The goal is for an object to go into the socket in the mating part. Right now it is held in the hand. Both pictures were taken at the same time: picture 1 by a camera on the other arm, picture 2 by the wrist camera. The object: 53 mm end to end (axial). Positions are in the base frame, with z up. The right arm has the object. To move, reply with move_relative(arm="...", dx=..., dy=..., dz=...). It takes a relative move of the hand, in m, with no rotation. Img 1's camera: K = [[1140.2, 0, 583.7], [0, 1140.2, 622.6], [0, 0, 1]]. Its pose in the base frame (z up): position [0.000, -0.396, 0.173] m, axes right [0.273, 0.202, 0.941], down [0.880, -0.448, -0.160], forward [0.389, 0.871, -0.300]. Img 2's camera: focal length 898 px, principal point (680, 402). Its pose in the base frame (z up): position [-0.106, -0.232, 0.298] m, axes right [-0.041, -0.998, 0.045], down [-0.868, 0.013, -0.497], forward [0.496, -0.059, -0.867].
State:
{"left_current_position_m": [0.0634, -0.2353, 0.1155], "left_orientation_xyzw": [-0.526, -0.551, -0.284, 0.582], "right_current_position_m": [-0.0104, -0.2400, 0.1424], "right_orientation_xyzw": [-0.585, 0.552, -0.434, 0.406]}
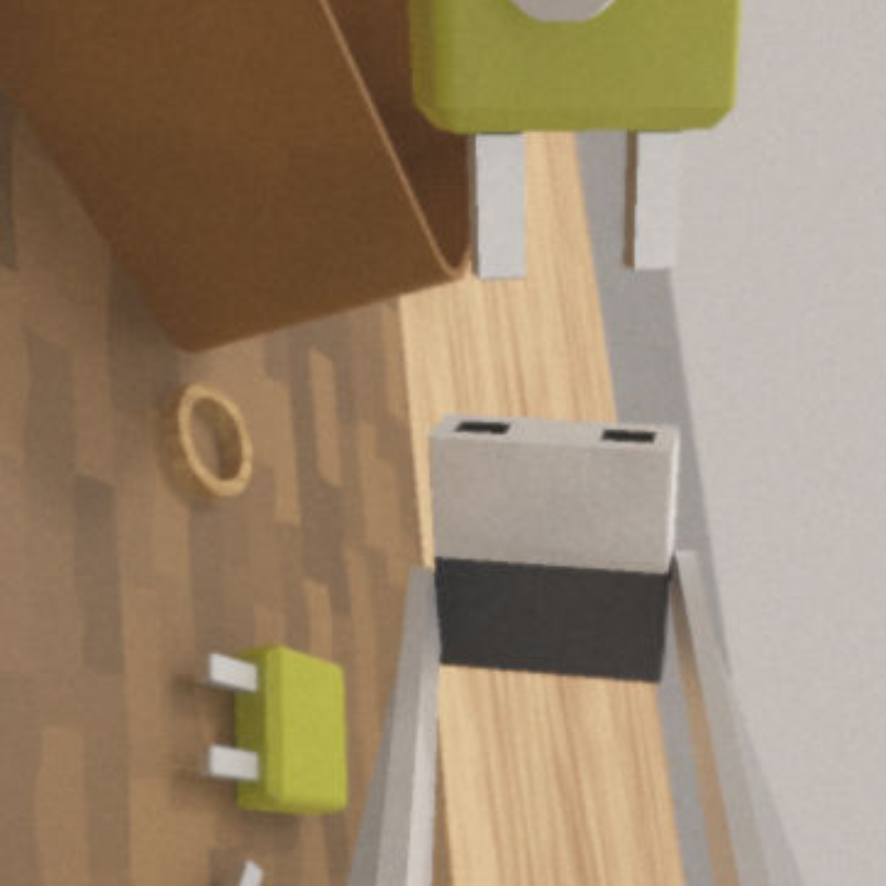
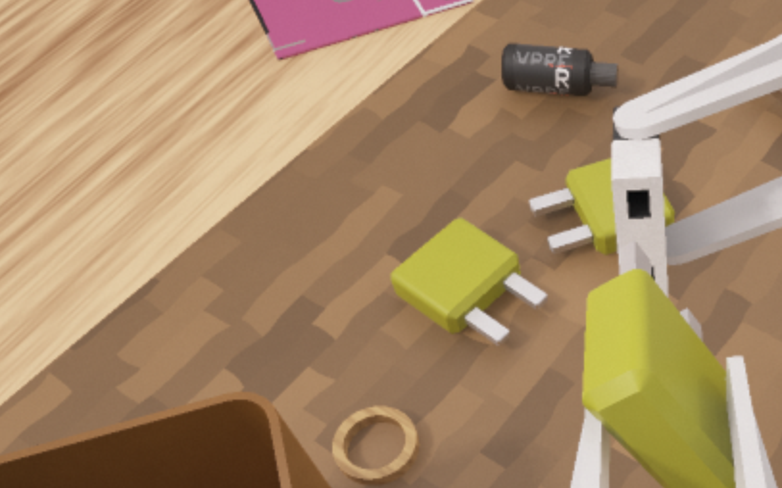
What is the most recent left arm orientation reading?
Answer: [-0.526, -0.551, -0.284, 0.582]
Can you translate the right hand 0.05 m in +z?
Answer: move_relative(arm="right", dx=0.0000, dy=0.0000, dz=0.0500)
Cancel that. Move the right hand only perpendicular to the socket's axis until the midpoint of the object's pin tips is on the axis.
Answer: move_relative(arm="right", dx=-0.0011, dy=0.0043, dz=-0.0035)
